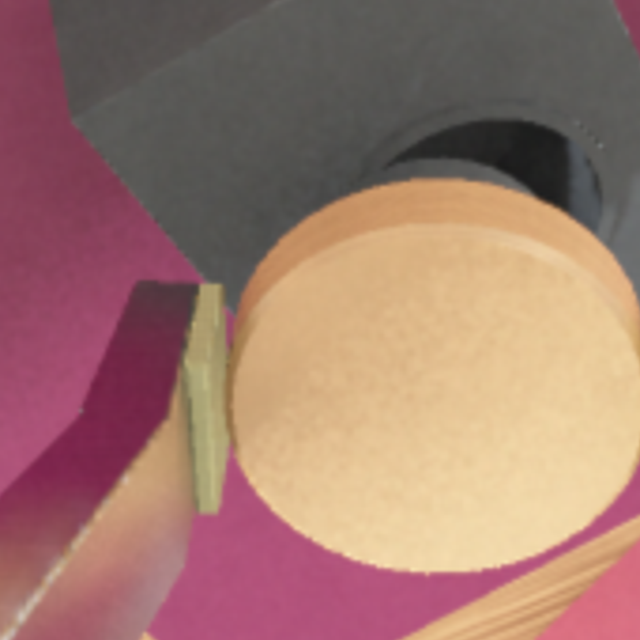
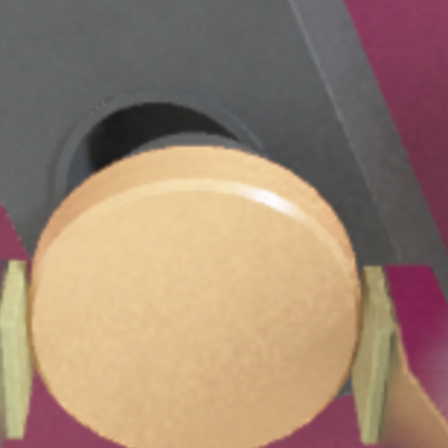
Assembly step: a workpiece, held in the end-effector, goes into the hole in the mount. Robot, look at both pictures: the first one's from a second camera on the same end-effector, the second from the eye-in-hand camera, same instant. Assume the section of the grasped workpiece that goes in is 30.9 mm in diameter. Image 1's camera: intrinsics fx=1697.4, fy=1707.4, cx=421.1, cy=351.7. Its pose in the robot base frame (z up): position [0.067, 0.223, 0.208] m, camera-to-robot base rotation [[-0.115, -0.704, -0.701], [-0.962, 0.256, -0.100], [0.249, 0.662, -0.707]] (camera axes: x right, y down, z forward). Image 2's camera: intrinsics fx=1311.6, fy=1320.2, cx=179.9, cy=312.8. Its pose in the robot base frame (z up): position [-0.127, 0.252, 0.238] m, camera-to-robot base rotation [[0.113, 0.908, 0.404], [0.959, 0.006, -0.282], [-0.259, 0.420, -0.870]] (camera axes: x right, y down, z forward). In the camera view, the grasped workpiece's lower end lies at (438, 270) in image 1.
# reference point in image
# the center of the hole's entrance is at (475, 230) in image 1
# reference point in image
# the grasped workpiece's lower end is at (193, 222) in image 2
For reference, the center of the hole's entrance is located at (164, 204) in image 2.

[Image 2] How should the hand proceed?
Tilt the workpiece's rear end 15 degrees left and 9 degrees toward the top of the picture, pivoting on its leading end. Move the workpiece 6.0 mm left. Then push it straight in.
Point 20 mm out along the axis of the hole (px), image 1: (525, 344)
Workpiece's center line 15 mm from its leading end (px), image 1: (438, 345)
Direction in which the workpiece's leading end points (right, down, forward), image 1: [0.00, -0.57, 0.82]
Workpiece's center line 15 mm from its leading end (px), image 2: (193, 279)
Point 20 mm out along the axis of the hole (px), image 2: (124, 255)
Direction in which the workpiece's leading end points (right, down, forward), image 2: [0.00, -0.57, 0.82]
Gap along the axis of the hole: 5.8 mm
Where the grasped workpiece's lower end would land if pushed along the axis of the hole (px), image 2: (203, 208)
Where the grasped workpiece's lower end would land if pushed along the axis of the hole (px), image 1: (425, 238)
